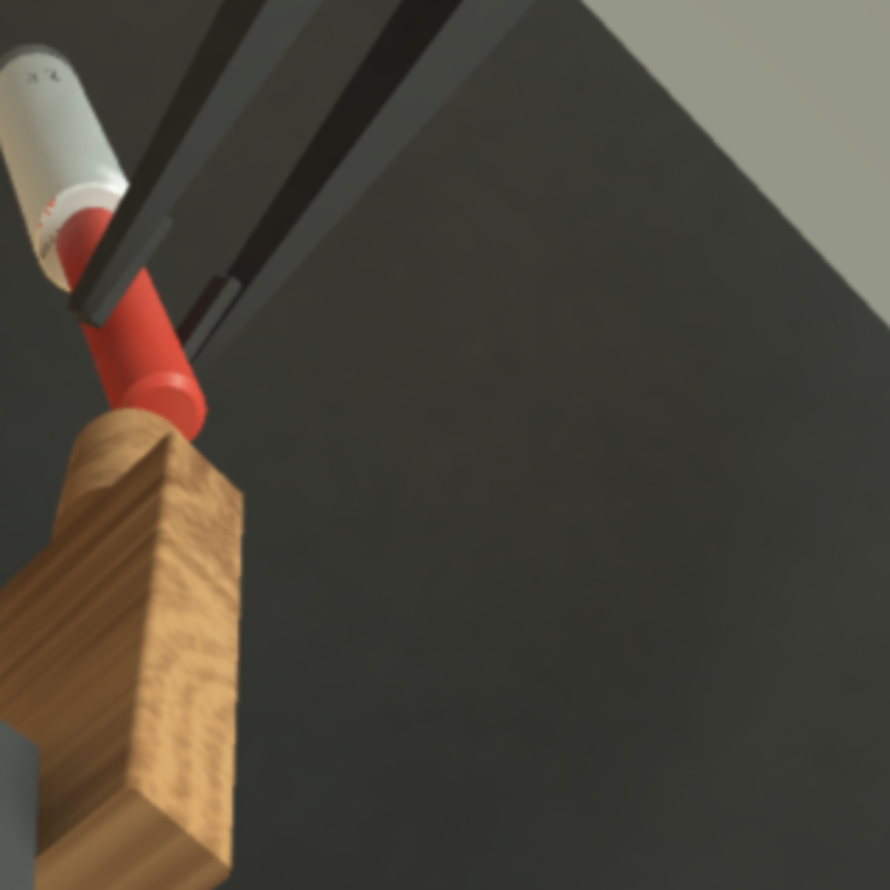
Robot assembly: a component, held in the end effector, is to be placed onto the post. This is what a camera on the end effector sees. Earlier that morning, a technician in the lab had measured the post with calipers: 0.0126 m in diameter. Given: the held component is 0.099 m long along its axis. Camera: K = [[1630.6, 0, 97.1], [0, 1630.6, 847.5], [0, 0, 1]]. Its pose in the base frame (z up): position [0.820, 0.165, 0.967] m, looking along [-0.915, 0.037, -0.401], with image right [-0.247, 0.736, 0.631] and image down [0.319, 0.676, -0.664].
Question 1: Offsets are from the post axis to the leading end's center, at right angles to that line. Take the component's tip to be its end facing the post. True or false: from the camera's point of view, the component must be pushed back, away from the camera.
False
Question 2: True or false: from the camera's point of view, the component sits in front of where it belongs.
False
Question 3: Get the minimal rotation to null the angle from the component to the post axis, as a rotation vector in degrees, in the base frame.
[3, -5, 13]
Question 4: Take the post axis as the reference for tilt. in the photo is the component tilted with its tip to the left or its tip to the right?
right
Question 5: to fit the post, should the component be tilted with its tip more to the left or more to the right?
left
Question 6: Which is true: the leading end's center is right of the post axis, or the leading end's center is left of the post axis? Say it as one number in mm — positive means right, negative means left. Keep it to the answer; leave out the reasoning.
-6
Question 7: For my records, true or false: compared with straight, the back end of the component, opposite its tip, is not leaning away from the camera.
True
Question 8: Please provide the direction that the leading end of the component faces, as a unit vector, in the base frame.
[-0.94, -0.31, 0.13]
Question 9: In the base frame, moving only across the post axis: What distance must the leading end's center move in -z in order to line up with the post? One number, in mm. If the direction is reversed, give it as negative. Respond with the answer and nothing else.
-6
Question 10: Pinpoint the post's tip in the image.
(163, 418)
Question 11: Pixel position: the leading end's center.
(131, 466)
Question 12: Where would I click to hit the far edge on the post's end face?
(173, 448)
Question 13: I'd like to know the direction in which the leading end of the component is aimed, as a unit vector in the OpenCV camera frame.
[0.09, -0.60, 0.79]
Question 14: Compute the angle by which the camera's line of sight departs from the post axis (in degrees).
29 degrees
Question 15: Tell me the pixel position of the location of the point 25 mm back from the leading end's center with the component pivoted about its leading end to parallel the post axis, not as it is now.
(164, 560)
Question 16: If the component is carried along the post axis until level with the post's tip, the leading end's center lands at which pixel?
(123, 445)
